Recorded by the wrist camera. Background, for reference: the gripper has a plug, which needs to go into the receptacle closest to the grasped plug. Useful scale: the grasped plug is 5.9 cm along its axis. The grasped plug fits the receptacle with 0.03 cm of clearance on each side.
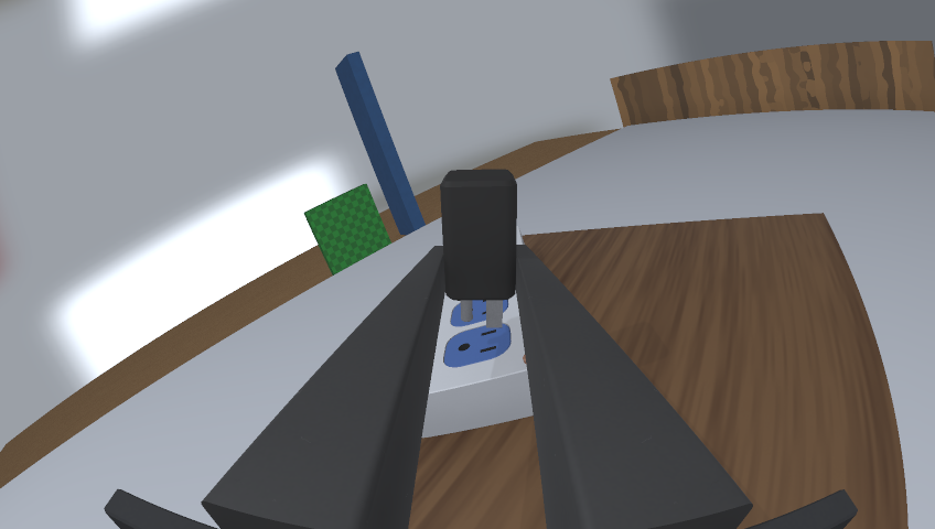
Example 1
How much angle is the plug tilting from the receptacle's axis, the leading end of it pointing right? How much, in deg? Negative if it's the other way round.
-17
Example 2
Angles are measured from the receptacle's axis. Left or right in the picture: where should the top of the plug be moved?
Left
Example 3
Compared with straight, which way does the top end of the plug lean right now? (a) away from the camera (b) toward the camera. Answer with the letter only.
b
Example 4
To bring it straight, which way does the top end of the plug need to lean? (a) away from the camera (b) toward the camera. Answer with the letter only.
a
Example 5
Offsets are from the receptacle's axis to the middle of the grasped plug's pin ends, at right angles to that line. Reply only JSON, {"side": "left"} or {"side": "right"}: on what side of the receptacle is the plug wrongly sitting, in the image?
{"side": "right"}
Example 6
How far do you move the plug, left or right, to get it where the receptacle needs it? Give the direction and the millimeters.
5 mm left
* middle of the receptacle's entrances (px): [477, 343]
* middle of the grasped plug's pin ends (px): [481, 319]
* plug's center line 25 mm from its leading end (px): [480, 262]
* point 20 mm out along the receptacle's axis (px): [461, 304]
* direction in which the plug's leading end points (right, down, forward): [0.02, 0.92, 0.38]
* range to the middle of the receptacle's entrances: 17.0 cm
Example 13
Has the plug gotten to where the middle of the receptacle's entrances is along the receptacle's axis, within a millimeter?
no
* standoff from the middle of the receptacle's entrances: 11 mm
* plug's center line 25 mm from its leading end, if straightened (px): [460, 265]
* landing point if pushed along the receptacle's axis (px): [489, 341]
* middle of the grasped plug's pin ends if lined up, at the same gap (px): [468, 322]
